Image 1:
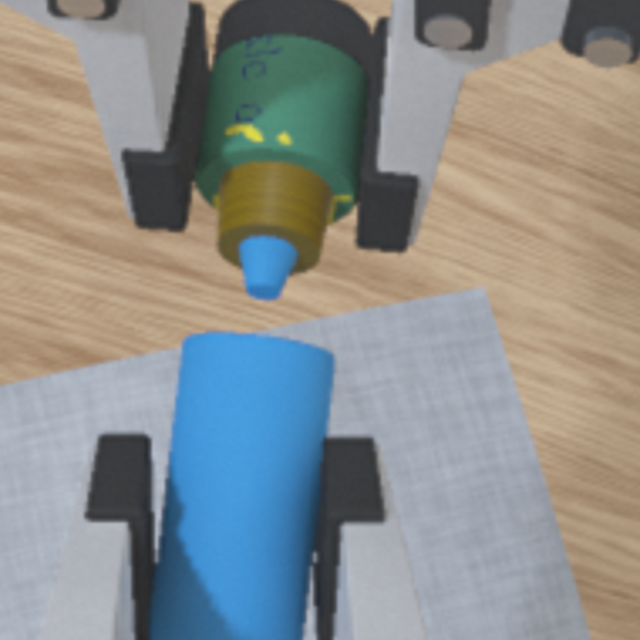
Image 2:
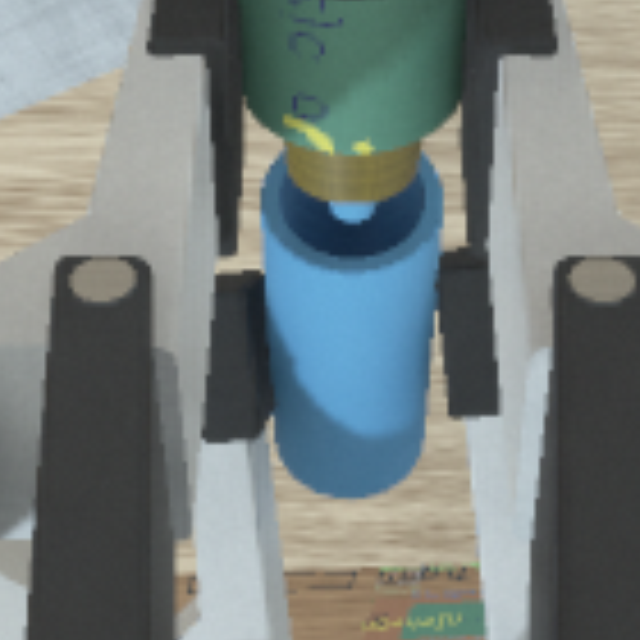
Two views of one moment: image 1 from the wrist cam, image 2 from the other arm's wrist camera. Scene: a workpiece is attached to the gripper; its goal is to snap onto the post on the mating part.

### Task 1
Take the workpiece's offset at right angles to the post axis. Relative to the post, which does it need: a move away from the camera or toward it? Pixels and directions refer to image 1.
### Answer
toward

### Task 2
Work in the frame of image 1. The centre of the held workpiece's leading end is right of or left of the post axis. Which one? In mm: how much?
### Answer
right, 0.4 mm

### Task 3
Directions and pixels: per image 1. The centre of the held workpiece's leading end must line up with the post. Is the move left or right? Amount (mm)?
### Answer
left, 0.4 mm

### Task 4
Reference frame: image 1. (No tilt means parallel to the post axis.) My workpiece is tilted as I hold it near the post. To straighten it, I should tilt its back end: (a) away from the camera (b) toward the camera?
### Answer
b
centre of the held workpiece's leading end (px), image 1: (259, 348)
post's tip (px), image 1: (263, 292)
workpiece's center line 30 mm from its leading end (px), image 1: (231, 587)
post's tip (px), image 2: (352, 207)
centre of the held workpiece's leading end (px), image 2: (352, 196)
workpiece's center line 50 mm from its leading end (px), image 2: (349, 423)
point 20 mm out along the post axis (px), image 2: (352, 351)
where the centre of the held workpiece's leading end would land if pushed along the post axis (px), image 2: (352, 164)
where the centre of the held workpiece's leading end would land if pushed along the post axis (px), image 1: (263, 317)
